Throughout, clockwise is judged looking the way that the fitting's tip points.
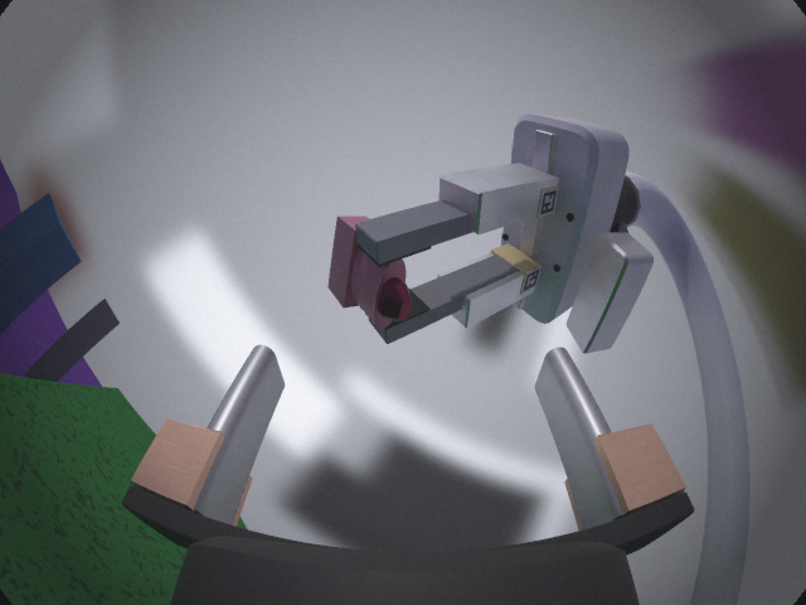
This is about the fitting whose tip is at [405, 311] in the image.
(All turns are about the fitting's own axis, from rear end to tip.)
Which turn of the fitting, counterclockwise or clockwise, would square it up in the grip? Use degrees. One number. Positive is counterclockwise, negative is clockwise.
-18
